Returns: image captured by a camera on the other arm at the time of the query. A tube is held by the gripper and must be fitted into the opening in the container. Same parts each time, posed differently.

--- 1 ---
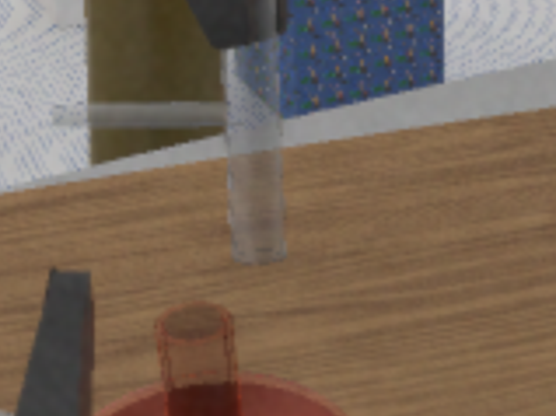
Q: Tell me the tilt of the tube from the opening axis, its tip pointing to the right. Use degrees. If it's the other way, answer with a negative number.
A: -2.7
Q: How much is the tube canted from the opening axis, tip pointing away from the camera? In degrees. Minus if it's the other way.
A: -16.5

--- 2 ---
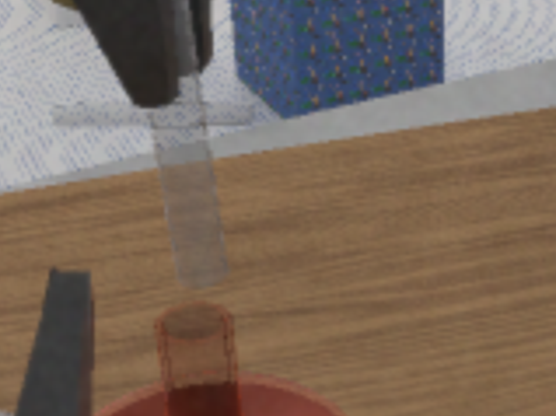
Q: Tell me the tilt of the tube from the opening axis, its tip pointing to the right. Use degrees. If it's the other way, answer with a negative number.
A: 2.5
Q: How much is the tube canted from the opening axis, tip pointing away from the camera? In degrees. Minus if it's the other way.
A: -1.1

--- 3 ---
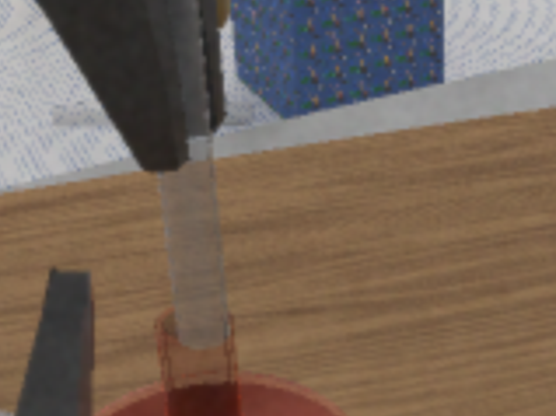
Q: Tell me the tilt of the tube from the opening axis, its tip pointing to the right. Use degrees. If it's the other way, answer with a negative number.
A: -0.1
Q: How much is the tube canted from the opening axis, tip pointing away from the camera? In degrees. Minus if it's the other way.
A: 0.1

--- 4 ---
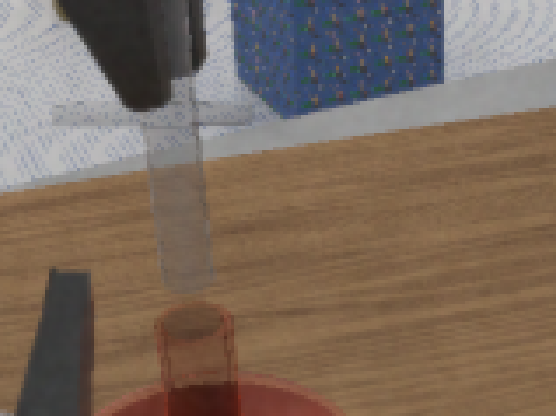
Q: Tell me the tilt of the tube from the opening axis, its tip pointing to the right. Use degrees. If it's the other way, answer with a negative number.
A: 0.0
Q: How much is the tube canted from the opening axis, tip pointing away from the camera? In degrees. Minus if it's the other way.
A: 0.0

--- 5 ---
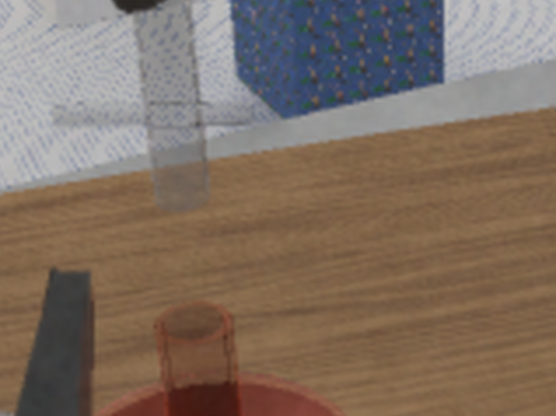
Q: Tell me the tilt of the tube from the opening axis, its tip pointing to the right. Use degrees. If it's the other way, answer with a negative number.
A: 0.0
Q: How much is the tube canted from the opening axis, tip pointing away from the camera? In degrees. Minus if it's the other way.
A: 0.0

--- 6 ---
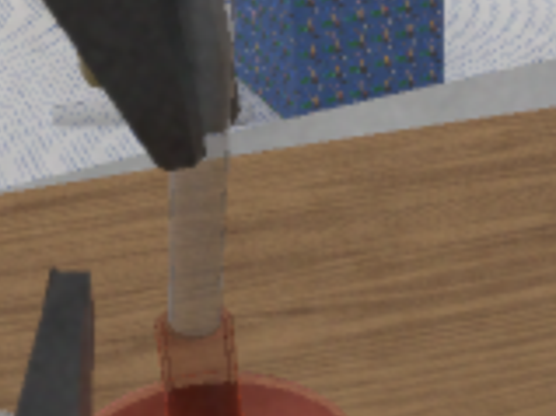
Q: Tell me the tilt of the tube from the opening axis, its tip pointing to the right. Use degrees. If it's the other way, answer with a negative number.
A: -6.3
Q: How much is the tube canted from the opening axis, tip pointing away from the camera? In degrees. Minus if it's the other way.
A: 7.8

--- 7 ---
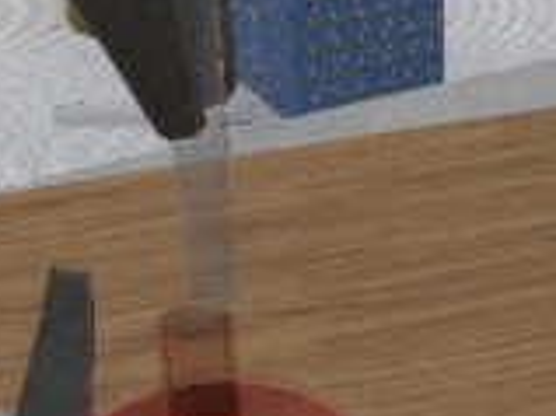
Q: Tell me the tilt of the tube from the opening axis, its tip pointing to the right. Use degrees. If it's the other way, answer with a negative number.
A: -1.3
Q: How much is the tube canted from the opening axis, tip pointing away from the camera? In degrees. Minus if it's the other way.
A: 1.8

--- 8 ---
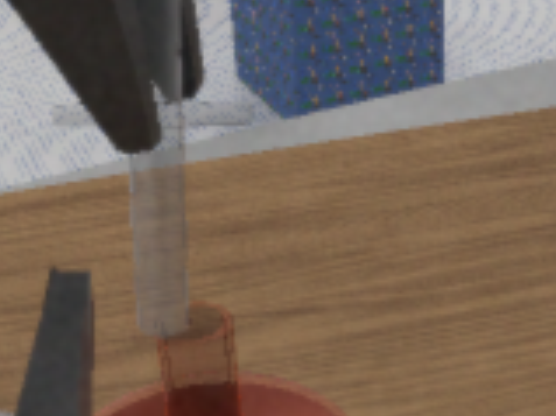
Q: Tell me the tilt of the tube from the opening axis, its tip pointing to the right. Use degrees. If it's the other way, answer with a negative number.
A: -4.5
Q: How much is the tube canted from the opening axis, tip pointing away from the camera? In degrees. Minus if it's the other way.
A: -8.2
